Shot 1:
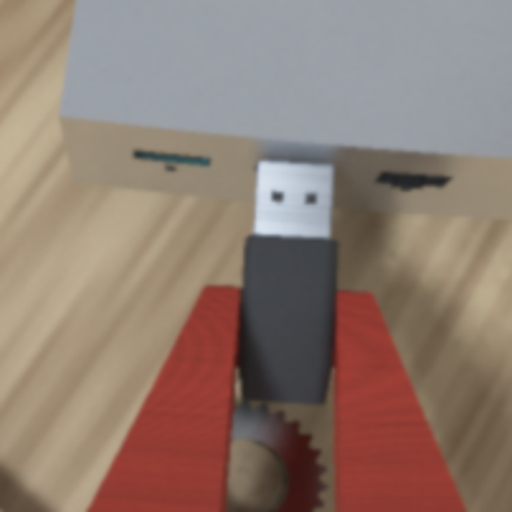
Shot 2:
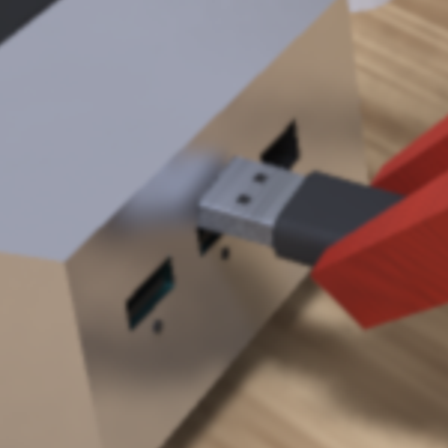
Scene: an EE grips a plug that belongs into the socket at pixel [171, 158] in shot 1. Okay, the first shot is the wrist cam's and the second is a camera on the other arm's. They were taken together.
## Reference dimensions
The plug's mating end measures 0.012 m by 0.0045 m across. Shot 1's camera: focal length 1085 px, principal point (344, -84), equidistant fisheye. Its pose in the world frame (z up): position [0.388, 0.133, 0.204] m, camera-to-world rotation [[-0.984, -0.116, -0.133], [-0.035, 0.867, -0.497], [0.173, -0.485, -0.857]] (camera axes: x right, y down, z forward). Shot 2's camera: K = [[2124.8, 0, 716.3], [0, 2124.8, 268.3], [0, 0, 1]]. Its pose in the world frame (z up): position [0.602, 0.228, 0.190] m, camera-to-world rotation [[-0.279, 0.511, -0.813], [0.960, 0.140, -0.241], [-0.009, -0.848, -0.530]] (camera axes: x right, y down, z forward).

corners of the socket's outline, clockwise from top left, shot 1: (132, 149), (211, 157), (209, 166), (132, 158)
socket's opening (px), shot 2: (150, 293)

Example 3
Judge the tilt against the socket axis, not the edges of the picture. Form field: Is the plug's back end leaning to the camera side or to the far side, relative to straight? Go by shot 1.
The back end leans 10° to the far side.

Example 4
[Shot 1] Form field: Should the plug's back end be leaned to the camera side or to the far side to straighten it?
The back end should be leaned 10° to the camera side.
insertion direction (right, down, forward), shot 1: [0.03, -0.87, 0.50]

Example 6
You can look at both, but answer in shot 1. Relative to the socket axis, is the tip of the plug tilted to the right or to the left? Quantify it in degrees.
0°
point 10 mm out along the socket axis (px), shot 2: (216, 303)
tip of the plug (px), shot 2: (216, 190)
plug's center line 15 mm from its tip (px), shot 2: (312, 218)
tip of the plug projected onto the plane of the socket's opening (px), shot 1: (296, 160)

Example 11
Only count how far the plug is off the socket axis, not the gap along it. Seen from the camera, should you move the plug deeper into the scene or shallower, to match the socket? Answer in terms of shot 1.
Deeper

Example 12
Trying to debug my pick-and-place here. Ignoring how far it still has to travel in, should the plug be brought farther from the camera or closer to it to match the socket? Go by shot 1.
Farther
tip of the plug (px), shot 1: (296, 163)
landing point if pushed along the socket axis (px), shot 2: (212, 189)
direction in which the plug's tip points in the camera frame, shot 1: [0.05, -0.94, 0.35]
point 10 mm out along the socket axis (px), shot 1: (166, 217)
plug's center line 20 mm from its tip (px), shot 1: (289, 288)

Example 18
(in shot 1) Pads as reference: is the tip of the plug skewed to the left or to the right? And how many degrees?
1° right

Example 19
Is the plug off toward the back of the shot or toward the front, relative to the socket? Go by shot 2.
Toward the back

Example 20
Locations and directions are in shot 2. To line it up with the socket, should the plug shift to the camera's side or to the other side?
the camera's side

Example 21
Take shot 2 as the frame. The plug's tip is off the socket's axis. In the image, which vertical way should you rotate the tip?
Down
